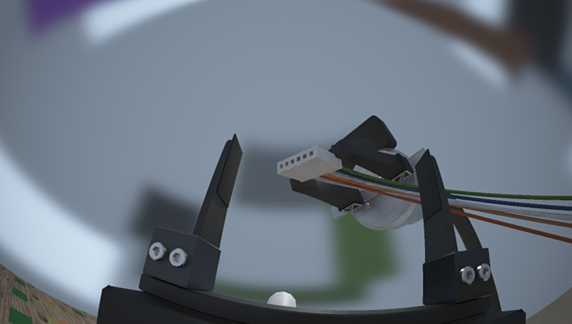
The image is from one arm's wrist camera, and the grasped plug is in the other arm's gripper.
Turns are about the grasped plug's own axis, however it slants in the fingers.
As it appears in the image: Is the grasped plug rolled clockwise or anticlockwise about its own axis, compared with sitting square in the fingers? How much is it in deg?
Clockwise, 14.7 degrees

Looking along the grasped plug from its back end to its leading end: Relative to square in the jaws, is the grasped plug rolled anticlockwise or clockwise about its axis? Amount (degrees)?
Anticlockwise, 14.7 degrees

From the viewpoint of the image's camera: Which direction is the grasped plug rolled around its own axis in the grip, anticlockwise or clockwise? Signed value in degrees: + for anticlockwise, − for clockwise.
-14.7
